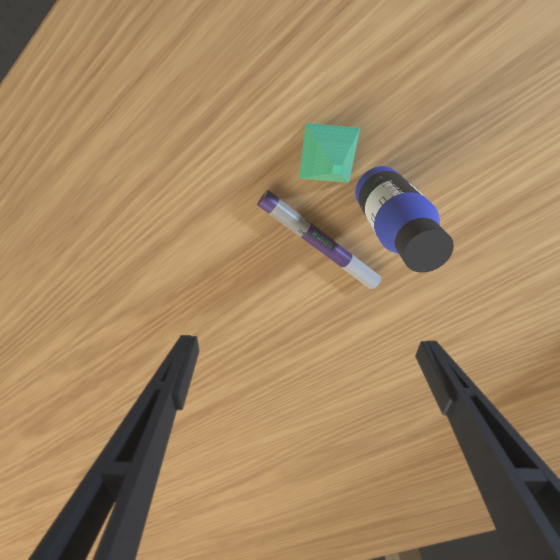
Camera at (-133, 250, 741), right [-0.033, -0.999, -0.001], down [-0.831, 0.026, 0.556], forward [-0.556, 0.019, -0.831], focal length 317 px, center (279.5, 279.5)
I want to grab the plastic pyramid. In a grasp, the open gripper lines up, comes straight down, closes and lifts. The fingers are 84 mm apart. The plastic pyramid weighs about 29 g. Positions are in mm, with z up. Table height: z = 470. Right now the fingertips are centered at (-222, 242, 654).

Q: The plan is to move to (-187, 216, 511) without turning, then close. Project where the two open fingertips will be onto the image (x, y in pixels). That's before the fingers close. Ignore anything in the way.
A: (271, 156) and (391, 160)

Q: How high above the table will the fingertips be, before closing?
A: 41 mm

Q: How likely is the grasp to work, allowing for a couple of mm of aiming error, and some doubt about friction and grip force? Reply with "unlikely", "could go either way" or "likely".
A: could go either way

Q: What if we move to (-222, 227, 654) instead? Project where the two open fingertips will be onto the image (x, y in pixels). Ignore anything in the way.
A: (239, 342) and (458, 347)

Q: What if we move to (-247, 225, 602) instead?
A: (257, 306) and (406, 310)
